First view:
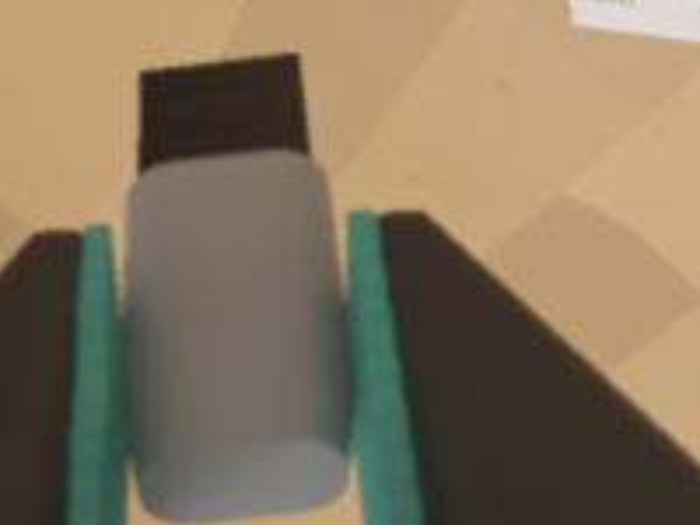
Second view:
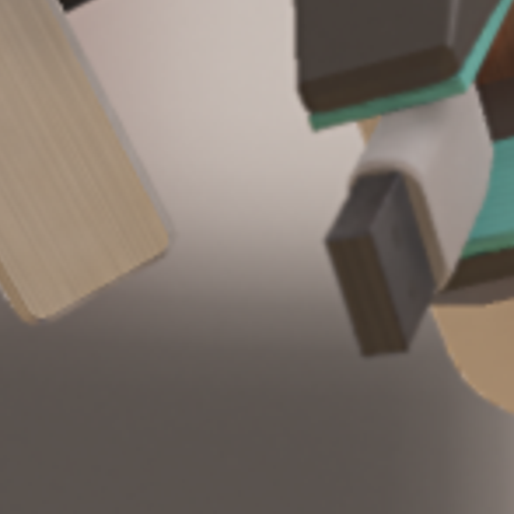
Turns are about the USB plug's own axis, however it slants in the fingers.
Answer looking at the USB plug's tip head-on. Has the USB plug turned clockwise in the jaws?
Yes
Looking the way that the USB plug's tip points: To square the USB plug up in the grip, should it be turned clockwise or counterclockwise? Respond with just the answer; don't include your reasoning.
Clockwise
